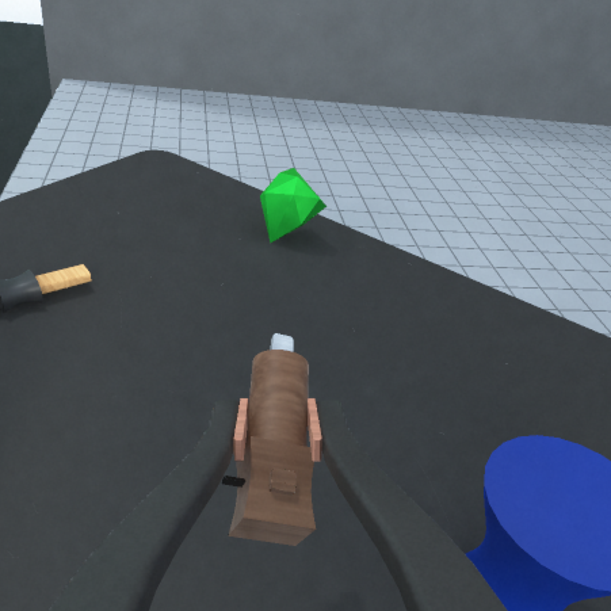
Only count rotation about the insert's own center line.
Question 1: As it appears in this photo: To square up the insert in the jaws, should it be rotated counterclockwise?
Yes
